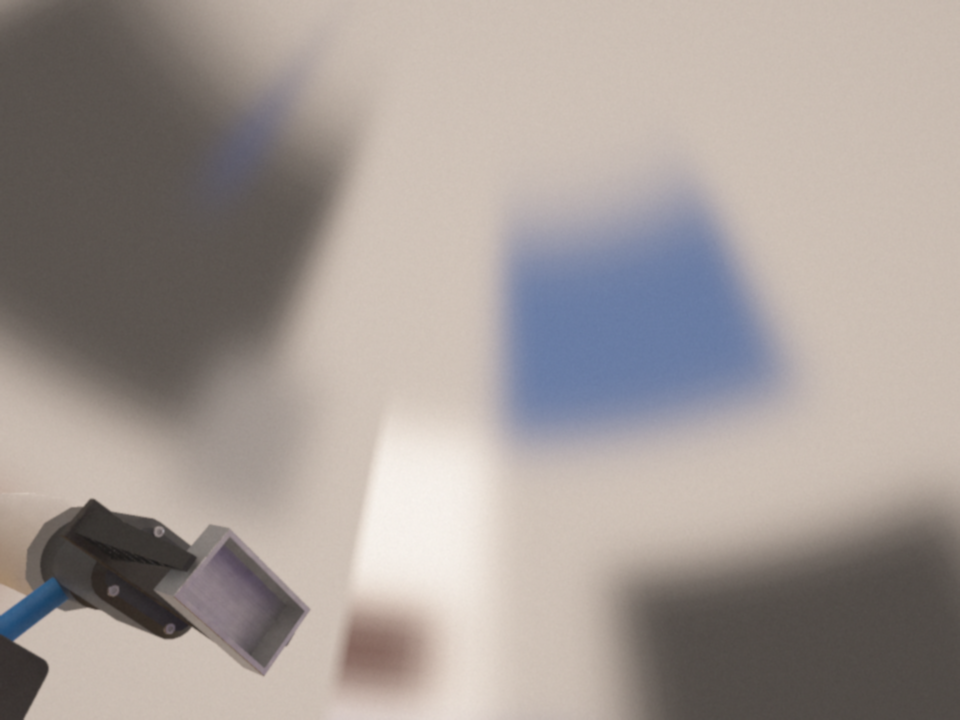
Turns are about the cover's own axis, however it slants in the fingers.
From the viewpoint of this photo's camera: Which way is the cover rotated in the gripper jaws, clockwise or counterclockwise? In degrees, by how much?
5 degrees clockwise
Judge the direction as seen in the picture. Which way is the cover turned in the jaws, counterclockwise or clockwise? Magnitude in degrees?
5 degrees clockwise
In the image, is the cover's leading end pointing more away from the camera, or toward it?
toward
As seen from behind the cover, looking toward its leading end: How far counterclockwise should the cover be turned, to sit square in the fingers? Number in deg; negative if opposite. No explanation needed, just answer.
-5
